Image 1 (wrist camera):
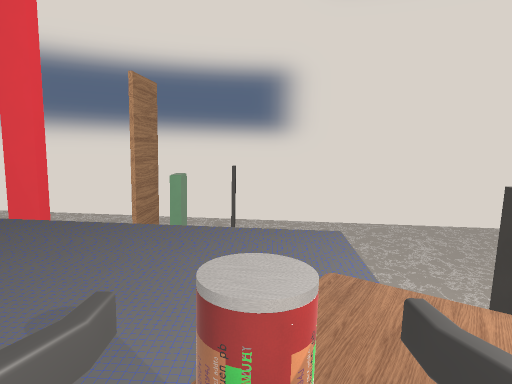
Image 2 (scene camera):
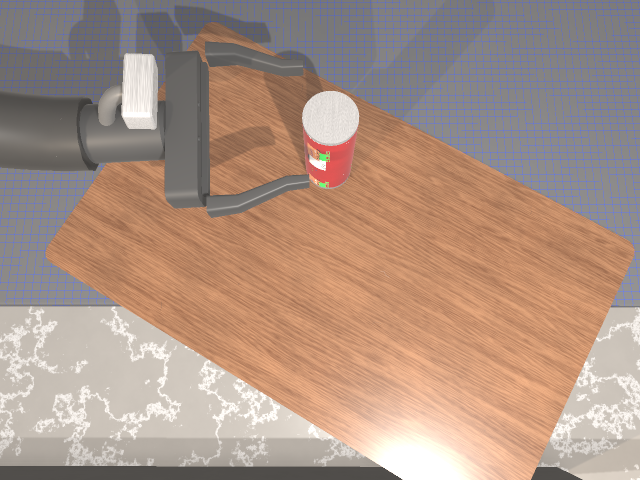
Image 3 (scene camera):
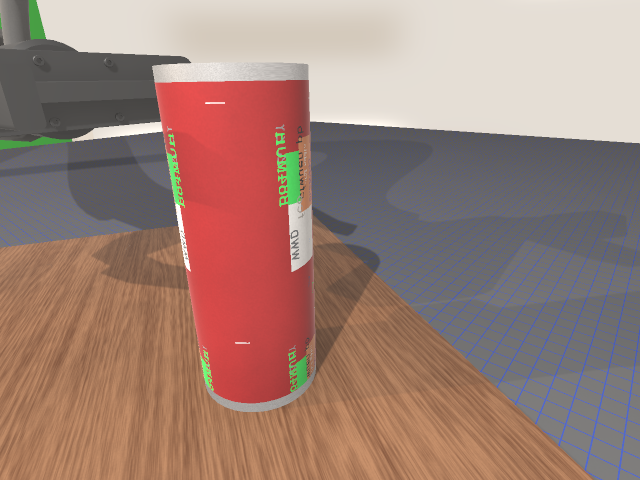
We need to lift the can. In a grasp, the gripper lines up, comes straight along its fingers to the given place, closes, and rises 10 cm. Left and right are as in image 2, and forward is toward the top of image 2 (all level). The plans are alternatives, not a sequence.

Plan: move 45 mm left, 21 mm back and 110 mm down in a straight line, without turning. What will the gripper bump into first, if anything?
The table

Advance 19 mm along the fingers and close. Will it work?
Yes

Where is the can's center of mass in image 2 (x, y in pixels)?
(329, 145)

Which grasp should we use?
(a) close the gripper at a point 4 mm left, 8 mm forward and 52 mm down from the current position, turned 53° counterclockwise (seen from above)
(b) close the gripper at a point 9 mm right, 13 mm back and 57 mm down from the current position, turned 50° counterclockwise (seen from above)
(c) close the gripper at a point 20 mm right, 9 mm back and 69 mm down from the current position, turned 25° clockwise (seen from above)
(c)

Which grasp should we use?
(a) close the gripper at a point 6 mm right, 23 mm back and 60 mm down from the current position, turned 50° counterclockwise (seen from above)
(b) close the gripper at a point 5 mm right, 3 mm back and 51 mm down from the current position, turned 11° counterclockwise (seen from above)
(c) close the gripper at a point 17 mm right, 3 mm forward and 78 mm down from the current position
(c)

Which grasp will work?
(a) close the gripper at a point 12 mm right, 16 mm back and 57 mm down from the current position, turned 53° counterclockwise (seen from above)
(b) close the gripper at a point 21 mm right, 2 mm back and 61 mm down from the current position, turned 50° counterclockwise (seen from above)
(b)

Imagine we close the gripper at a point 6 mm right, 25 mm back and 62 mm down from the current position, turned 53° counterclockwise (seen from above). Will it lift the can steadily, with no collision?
No

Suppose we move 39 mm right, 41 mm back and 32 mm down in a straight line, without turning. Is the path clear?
No.
